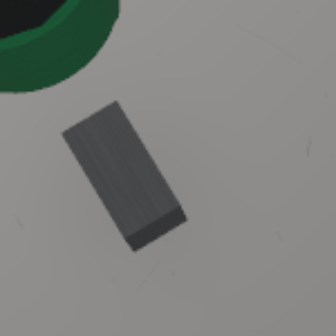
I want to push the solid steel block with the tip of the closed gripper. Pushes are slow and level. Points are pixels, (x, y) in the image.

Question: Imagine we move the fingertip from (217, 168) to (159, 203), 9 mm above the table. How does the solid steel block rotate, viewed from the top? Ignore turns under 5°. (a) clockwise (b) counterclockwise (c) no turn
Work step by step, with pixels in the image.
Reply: In the image, it goes mostly left.
The center of mass is at (125, 177). Projected to the push's height, it's at (127, 181).
The push's line passes below the center of mass.
Pushing left, below the center of mass, turns it clockwise.
Answer: a
